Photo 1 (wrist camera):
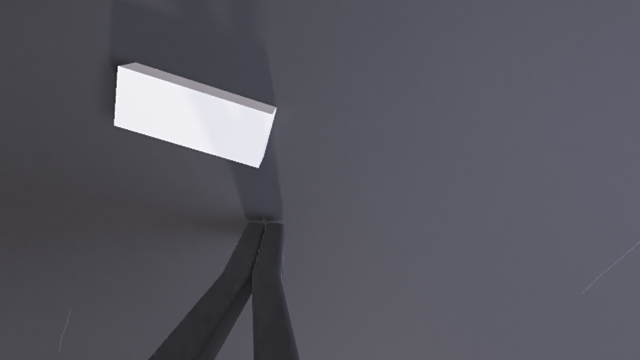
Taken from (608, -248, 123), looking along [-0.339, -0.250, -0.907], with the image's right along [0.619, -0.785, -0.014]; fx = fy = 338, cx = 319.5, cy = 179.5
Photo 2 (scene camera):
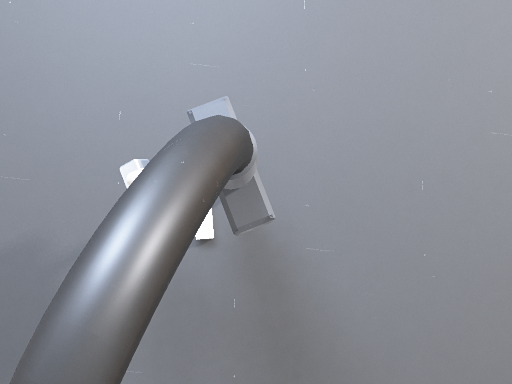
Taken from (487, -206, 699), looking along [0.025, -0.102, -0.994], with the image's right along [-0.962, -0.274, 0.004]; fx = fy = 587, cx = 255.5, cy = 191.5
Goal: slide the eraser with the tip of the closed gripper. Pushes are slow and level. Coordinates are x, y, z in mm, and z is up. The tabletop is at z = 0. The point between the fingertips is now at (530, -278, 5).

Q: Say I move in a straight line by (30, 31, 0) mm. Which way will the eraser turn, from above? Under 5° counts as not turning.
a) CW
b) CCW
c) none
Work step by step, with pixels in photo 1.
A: The push goes from (265, 234) to (241, 135).
In photo 1, it goes mostly up.
The center of mass is at (198, 116).
The push's line passes right of the center of mass.
Pushing up, right of the center of mass, turns it counterclockwise.
Answer: b

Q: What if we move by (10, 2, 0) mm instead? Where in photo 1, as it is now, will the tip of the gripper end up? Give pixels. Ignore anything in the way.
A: (275, 215)

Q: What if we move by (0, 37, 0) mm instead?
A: (187, 184)

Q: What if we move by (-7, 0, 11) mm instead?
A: (251, 261)
